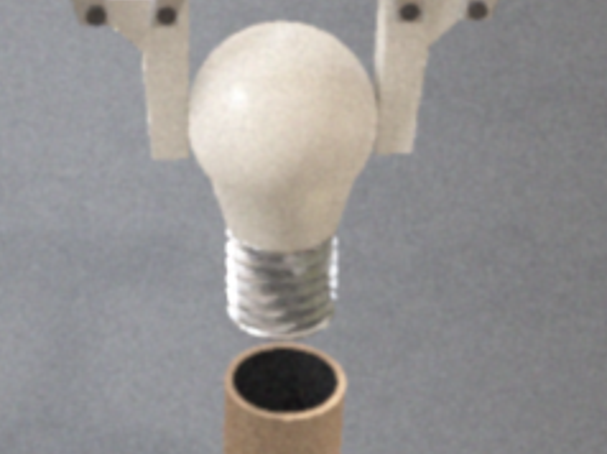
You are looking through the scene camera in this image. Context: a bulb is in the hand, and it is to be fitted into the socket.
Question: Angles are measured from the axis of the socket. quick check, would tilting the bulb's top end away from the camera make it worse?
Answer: yes
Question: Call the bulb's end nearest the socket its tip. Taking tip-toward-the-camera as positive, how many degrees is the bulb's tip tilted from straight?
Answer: 3 degrees
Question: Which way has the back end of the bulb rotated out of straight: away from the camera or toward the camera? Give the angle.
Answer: Away from the camera, 3°
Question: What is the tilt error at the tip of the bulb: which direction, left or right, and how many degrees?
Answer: Right, 2°
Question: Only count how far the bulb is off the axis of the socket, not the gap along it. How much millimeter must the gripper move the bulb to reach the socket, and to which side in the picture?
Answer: 1 mm to the right
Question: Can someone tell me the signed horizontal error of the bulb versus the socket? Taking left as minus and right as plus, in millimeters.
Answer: -1 mm
